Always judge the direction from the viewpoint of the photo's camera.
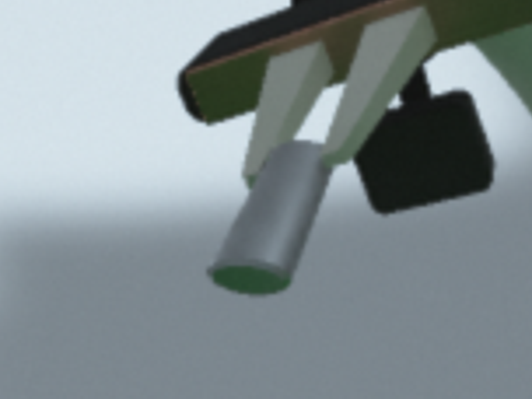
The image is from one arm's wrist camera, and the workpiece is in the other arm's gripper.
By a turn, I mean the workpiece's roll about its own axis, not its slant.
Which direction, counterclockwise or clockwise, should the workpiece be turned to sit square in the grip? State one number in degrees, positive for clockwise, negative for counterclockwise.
-19

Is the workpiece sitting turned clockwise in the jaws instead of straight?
Yes
